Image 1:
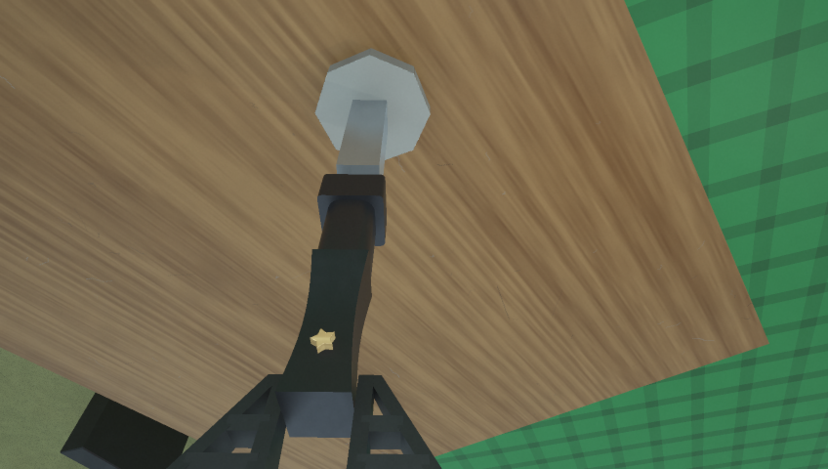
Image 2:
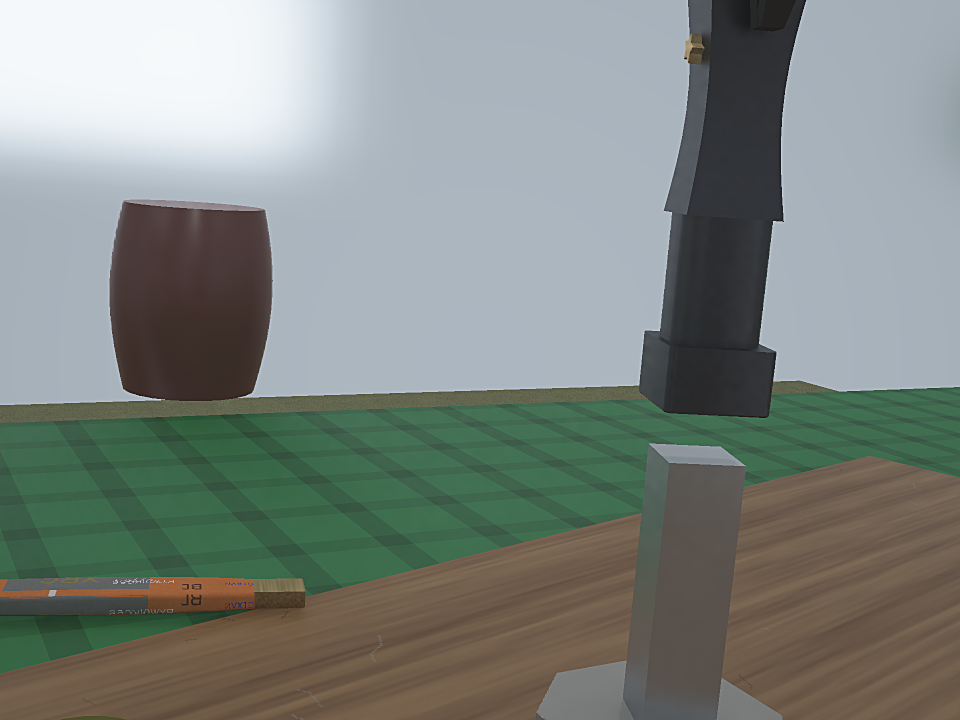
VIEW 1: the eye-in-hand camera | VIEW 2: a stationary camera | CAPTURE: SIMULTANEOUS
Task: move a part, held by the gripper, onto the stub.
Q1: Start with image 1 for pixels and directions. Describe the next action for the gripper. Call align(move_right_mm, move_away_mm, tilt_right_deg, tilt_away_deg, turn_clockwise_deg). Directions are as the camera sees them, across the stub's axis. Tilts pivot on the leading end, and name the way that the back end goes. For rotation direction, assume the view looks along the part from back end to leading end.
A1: align(0.0, 0.0, 0, 0, 0)

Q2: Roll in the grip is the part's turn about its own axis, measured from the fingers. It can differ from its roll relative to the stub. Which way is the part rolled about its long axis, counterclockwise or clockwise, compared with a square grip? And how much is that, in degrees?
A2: 0 degrees

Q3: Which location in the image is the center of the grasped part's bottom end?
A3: (356, 199)

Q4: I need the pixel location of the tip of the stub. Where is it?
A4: (359, 183)

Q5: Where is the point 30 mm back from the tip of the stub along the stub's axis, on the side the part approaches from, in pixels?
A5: (349, 238)

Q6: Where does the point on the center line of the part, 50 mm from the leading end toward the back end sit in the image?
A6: (336, 314)

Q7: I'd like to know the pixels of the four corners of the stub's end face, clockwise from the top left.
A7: (336, 164), (379, 165), (380, 200), (340, 200)

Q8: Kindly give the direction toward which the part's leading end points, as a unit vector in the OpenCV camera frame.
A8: [0.00, -0.64, 0.77]

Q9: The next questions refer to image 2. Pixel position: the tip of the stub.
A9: (696, 454)

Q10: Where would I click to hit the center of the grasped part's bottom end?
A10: (701, 404)

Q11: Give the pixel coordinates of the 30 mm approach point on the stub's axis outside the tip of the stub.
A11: (712, 298)

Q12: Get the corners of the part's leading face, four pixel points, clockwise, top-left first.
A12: (636, 391), (734, 396), (771, 418), (664, 413)

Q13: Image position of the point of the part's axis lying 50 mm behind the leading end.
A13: (730, 136)

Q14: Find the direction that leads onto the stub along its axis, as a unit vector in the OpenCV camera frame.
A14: [-0.07, 0.98, 0.17]

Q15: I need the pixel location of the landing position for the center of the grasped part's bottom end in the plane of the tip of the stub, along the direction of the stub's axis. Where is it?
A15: (696, 454)

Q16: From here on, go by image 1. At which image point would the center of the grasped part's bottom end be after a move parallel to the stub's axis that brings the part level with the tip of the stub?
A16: (359, 183)

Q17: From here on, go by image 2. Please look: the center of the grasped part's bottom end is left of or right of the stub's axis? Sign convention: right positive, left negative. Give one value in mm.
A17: 0.0
